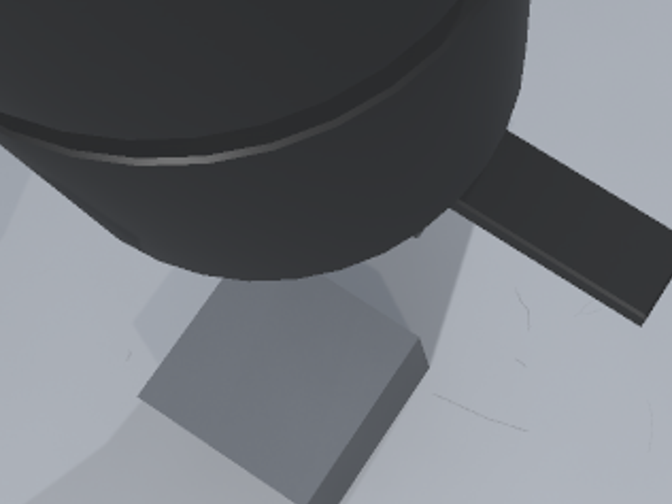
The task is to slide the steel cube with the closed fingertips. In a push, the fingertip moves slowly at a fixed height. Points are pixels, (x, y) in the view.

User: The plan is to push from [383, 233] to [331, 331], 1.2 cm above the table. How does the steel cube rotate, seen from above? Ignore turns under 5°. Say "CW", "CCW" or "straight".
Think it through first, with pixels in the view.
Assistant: In the view, it goes mostly down.
The center of mass is at [296, 380]. Projected to the push's height, it's at [302, 385].
The push's line passes through the center of mass.
Pushing down, through the center of mass, slides it with almost no turn.
Answer: straight
